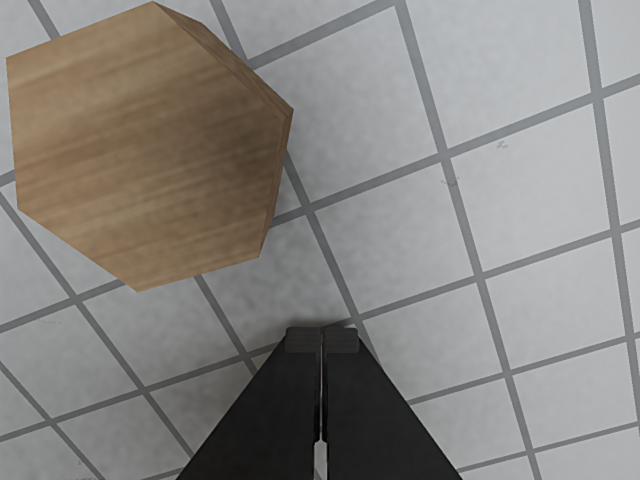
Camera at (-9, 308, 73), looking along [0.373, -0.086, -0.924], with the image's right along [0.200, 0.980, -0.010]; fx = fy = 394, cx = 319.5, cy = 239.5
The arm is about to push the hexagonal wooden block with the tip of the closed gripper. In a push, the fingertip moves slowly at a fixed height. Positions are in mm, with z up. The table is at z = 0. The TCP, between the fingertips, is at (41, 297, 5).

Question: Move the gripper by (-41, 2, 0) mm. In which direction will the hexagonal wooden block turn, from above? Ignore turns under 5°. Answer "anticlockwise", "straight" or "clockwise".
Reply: anticlockwise

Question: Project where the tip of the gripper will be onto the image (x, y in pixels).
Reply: (286, 149)

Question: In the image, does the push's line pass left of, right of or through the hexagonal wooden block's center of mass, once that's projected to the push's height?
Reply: Right of it
